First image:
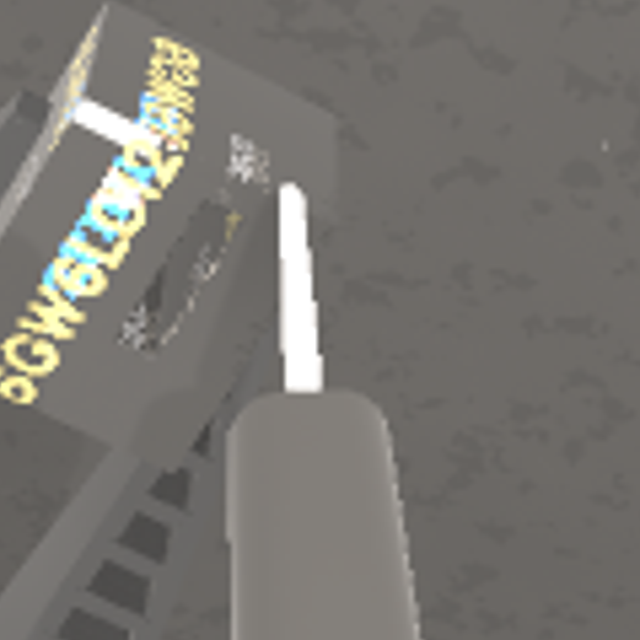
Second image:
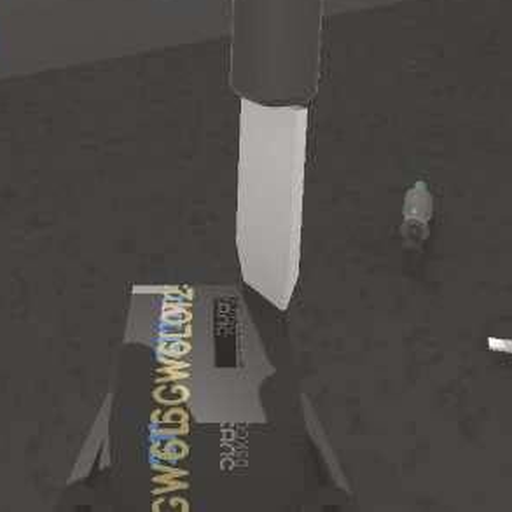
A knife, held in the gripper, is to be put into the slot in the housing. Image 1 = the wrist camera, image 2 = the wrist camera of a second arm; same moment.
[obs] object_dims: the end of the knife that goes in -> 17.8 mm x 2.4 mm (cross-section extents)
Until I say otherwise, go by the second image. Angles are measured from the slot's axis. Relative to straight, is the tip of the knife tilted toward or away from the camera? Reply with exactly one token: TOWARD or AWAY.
TOWARD

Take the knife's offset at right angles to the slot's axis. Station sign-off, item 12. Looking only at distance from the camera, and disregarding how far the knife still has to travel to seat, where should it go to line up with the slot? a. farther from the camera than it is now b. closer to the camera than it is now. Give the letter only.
b

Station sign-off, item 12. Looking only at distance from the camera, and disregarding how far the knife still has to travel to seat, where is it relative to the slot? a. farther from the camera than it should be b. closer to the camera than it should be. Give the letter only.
a

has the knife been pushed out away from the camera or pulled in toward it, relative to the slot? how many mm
pushed out away from the camera, 11.1 mm

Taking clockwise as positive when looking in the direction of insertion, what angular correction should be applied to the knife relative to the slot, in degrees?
31°

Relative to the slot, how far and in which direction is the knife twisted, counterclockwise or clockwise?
It's twisted 31° counterclockwise.

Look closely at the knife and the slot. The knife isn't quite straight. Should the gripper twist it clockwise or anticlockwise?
clockwise

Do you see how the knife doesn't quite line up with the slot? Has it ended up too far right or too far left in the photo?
It's ended up too far right.

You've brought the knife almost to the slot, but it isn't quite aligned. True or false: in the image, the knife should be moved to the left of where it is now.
True

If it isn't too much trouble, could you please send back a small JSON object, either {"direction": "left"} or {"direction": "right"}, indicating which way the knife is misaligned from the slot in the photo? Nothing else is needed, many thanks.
{"direction": "right"}
